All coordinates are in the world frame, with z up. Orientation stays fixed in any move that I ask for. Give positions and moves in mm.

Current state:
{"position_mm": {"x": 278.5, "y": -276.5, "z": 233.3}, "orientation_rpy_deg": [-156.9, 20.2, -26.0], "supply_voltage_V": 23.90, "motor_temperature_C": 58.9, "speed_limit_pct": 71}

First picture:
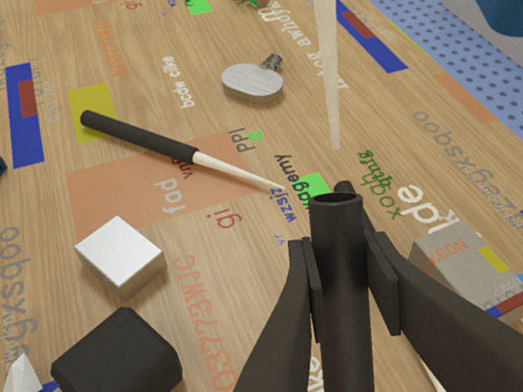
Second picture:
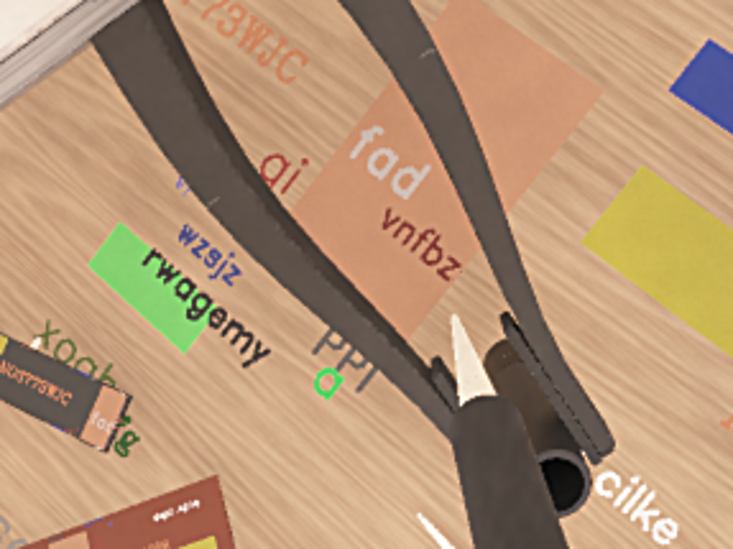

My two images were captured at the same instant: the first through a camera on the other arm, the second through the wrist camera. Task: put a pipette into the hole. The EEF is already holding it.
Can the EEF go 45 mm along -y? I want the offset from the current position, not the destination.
{"x": 0.0, "y": -45.0, "z": 0.0}
